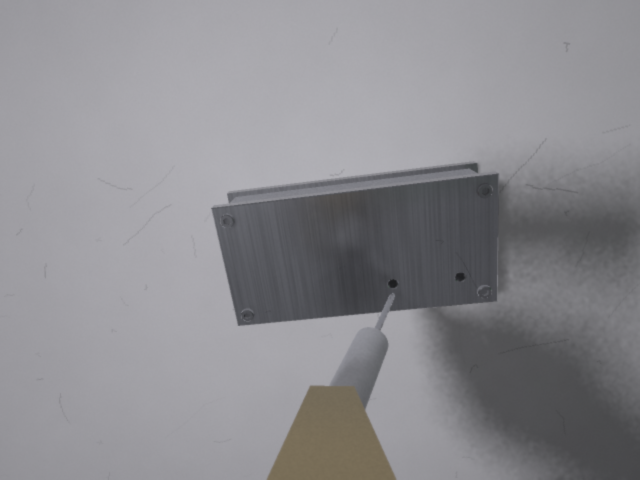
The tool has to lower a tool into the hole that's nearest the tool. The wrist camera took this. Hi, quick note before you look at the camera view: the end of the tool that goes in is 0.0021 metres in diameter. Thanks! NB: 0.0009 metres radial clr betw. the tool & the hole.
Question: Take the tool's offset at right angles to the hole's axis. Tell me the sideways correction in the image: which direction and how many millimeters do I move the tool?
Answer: Right, 0.7 mm
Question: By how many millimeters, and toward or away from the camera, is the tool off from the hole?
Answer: 0.7 mm away from the camera.
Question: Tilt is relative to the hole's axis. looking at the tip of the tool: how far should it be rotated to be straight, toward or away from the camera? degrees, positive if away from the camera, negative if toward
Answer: -7.1°
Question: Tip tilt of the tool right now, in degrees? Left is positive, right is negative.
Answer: -16.7°
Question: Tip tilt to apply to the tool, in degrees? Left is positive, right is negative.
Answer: +16.7°
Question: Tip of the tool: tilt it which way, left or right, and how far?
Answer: 16.7° to the left
